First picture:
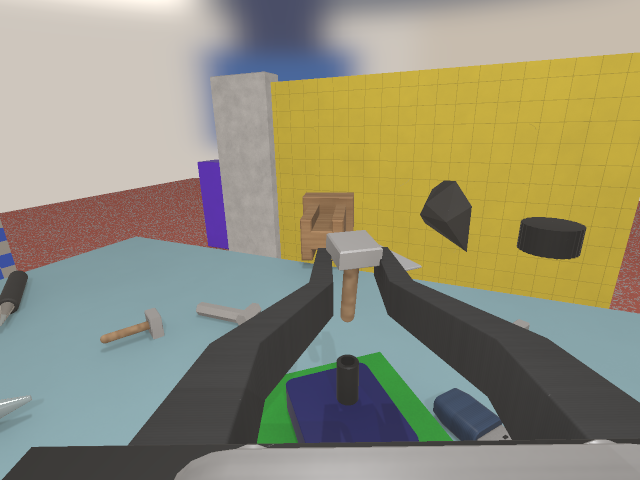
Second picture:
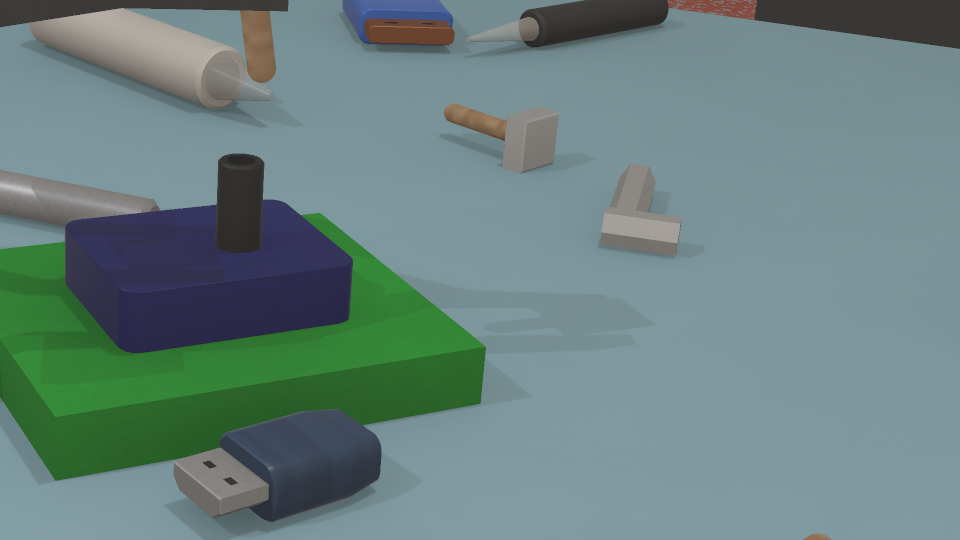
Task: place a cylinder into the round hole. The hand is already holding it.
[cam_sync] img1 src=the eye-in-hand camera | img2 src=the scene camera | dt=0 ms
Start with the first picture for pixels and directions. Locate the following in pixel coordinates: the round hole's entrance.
[347, 360]
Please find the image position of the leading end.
[346, 320]
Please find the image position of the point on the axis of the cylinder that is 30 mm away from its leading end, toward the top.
[353, 246]
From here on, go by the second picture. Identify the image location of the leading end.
[262, 81]
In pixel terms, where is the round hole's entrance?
[241, 160]
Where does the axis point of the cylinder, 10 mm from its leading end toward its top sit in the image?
[256, 27]
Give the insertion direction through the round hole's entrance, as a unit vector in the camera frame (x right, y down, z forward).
[-0.09, 0.92, 0.38]
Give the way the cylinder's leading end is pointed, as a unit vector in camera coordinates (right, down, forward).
[0.05, 0.89, 0.45]
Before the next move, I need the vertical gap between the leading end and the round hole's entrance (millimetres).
14.7 mm
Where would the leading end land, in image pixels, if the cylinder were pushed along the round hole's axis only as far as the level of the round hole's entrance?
[259, 160]
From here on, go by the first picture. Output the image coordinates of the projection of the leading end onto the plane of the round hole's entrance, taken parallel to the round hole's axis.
[346, 355]
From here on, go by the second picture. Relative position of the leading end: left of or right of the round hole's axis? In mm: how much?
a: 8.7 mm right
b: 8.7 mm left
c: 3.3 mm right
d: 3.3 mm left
c
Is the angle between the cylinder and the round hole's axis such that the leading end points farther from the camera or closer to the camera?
farther
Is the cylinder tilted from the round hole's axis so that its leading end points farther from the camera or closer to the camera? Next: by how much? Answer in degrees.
farther, 4°
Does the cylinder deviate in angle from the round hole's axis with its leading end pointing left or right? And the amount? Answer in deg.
right, 8°
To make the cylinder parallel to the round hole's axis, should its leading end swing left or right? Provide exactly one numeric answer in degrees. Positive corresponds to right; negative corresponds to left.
-8
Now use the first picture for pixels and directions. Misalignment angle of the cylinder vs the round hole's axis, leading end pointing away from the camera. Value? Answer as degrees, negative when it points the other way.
8
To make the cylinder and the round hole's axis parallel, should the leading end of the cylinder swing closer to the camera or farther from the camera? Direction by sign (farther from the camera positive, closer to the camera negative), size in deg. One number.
-8
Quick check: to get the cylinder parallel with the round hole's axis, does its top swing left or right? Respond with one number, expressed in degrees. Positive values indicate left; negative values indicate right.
4
